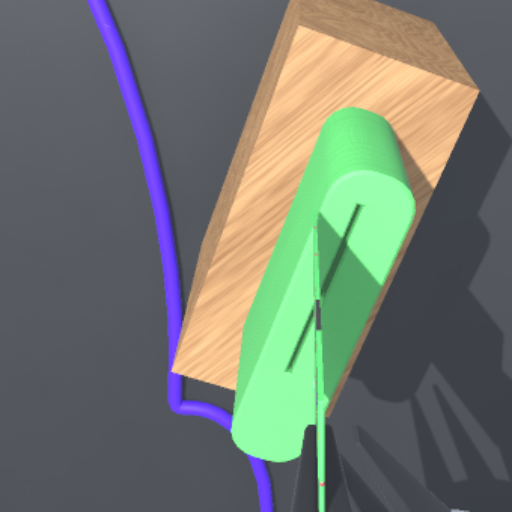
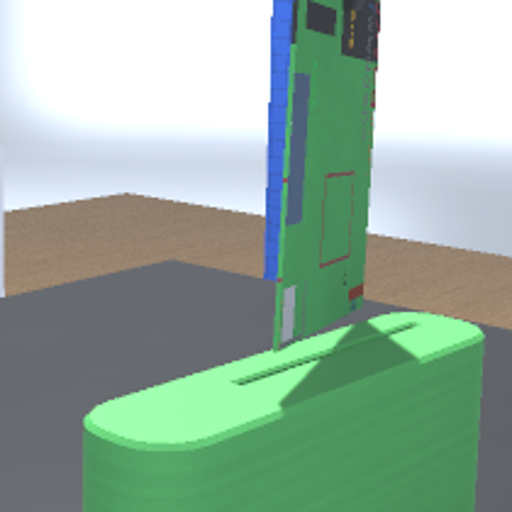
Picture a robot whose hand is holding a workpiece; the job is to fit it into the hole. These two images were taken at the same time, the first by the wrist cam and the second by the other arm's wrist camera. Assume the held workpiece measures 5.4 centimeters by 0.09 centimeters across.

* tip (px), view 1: (315, 306)
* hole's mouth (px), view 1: (323, 293)
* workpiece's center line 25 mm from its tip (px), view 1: (316, 355)
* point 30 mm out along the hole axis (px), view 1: (326, 360)
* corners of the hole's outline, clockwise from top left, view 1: (356, 207), (363, 209), (292, 372), (286, 371)
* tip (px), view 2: (322, 327)
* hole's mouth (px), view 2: (334, 350)
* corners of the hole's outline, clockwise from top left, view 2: (236, 381), (410, 322), (417, 324), (243, 383)
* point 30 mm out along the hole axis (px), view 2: (340, 192)
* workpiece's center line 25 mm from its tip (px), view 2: (330, 194)
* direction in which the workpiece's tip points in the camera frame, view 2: [-0.06, 1.00, 0.06]
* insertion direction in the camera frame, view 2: [-0.02, 0.99, 0.15]
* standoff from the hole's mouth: 4.5 mm
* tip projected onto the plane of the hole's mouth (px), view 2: (321, 350)
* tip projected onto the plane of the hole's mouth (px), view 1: (315, 297)
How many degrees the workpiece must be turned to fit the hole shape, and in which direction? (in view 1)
21° clockwise
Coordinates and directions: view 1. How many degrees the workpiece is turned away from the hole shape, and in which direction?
21° counterclockwise
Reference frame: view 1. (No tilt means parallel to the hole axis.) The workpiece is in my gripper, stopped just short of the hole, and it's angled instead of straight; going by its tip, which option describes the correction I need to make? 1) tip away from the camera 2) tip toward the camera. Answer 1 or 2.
2
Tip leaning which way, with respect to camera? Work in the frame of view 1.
Away from the camera.
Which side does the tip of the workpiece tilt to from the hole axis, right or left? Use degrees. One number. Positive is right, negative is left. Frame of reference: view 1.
0
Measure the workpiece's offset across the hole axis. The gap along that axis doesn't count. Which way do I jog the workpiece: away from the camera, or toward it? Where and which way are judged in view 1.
toward
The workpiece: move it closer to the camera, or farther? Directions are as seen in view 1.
Closer
